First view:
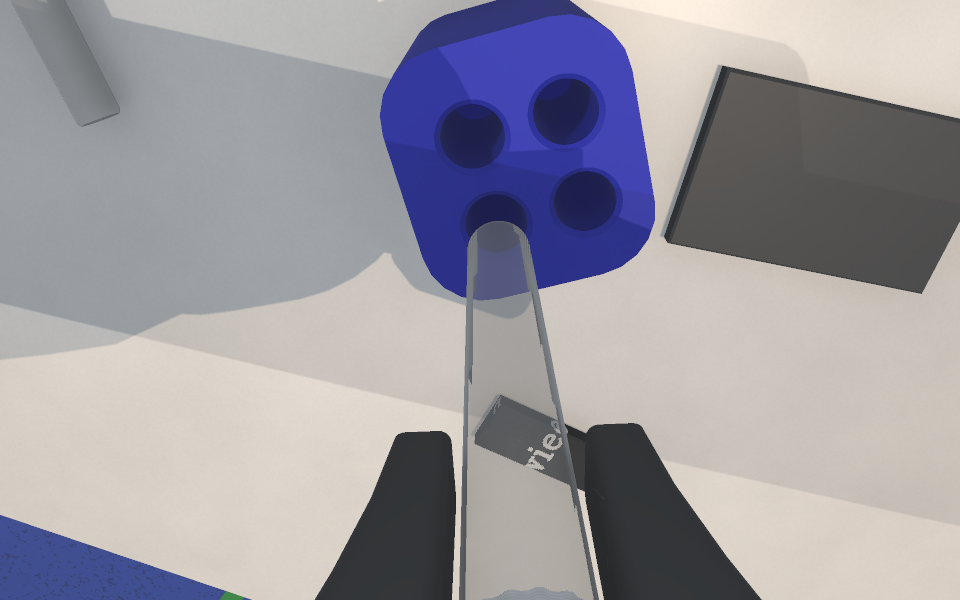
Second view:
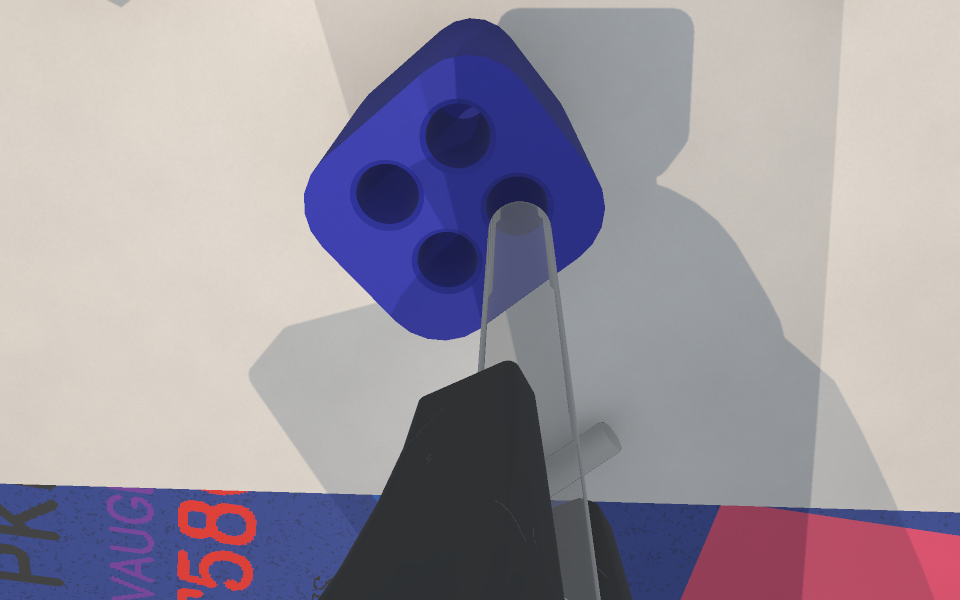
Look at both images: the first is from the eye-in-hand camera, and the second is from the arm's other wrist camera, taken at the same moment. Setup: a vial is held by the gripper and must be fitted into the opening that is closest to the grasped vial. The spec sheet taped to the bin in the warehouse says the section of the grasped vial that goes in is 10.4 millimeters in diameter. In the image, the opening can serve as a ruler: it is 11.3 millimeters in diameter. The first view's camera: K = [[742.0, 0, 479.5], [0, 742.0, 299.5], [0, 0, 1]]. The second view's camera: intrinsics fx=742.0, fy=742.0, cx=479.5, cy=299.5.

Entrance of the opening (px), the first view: x=496, y=225
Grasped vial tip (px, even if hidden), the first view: x=498, y=248
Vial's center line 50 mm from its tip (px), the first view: x=512, y=410
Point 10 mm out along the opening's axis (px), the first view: x=497, y=246
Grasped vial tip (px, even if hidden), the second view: x=519, y=229
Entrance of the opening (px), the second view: x=517, y=208
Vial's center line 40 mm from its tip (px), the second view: x=523, y=352
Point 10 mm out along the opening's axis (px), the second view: x=519, y=228
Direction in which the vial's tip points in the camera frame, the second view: [0.04, -0.45, 0.89]
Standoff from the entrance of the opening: 1.09 cm
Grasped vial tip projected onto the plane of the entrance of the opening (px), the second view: x=516, y=207
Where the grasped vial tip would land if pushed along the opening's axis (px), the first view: x=497, y=225

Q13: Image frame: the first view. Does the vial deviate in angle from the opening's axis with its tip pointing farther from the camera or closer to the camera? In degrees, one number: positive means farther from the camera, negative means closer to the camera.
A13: 2

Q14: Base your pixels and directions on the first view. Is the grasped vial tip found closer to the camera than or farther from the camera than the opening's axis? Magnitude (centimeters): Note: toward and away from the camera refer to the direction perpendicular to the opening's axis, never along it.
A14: 0.00 cm

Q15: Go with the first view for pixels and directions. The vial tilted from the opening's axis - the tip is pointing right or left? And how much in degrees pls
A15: Left, 1°

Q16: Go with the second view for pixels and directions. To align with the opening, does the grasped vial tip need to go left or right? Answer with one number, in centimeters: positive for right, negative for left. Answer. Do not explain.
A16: 0.00
